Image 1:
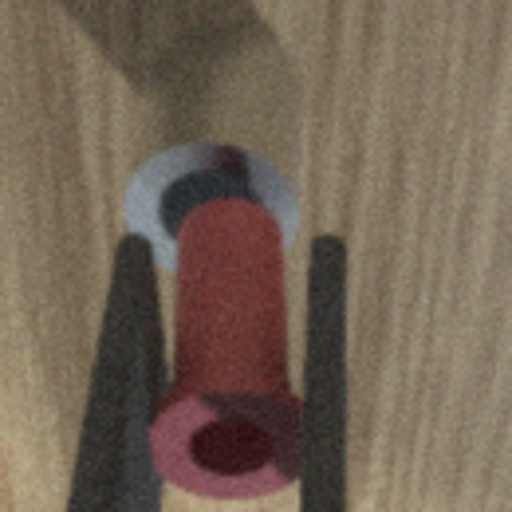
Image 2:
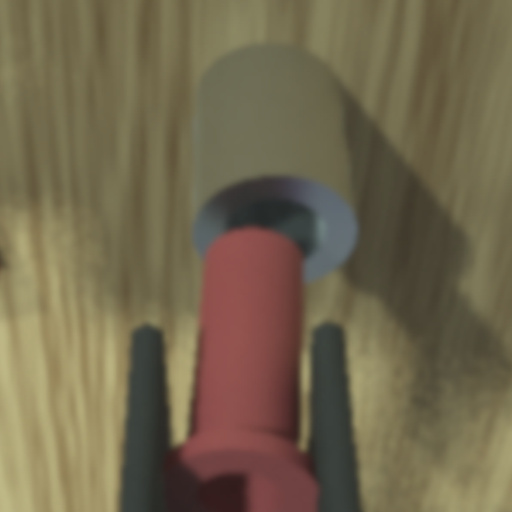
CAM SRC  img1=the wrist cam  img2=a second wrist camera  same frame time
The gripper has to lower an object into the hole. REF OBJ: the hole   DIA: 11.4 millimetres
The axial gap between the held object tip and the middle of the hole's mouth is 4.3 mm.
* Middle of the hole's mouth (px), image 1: (211, 213)
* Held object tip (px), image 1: (230, 240)
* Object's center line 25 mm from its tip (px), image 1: (231, 422)
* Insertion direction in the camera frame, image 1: [0.00, -0.62, 0.79]
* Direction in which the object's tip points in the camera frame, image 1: [-0.07, -0.63, 0.78]
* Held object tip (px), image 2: (254, 264)
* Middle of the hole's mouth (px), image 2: (274, 234)
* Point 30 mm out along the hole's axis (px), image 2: (286, 476)
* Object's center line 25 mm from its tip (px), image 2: (241, 467)
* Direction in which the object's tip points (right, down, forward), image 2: [0.07, -0.60, 0.80]
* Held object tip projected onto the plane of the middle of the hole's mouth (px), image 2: (253, 234)
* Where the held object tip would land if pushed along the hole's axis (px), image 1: (233, 213)
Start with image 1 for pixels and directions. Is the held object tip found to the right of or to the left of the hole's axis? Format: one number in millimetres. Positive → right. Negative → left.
2
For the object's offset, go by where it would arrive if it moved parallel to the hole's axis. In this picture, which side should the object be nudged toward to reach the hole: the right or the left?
It should be nudged toward the left.
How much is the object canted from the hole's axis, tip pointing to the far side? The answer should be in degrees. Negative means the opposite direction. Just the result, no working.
0
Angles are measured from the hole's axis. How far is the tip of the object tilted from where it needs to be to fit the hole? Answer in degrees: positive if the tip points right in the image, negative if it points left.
-4°
